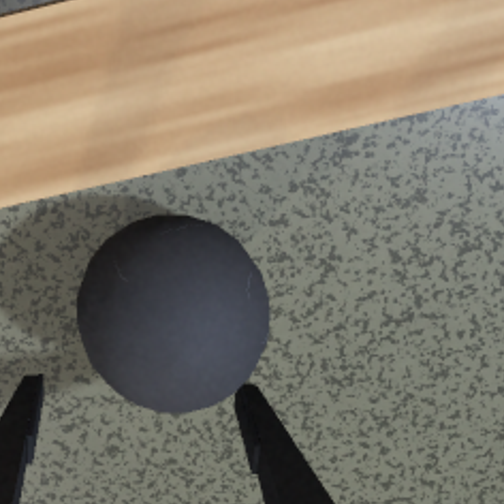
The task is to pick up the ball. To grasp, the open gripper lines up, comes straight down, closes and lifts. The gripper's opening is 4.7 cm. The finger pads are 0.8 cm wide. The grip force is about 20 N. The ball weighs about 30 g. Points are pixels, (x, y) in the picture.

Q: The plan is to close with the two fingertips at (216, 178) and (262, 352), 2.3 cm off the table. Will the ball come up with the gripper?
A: No.
